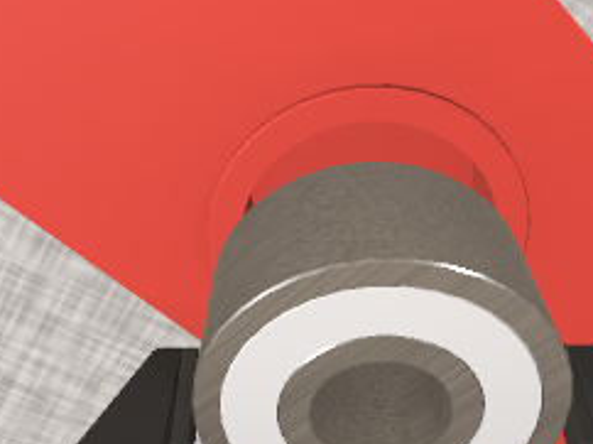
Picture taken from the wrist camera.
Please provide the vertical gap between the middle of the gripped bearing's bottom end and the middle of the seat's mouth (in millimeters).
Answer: 24.8 mm

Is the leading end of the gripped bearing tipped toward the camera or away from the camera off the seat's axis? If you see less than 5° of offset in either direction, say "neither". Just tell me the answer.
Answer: neither

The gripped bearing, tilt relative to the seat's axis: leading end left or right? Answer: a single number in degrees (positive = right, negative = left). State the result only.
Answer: 0

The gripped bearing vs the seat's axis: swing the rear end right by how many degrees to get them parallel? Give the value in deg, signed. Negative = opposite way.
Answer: 0

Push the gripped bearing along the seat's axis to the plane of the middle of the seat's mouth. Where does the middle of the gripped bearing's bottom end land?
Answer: (356, 215)

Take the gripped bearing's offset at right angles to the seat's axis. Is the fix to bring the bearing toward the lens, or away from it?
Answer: Away from the lens, 5.6 mm.

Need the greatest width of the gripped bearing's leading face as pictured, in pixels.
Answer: 312 px

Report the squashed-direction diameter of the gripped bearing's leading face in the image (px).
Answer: 246 px

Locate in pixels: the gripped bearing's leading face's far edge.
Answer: (382, 408)

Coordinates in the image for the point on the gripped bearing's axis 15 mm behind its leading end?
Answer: (375, 370)

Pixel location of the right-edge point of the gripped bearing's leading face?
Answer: (524, 281)

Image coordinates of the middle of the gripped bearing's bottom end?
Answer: (367, 299)

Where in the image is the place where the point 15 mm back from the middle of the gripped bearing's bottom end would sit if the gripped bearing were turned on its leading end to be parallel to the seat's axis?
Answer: (375, 369)
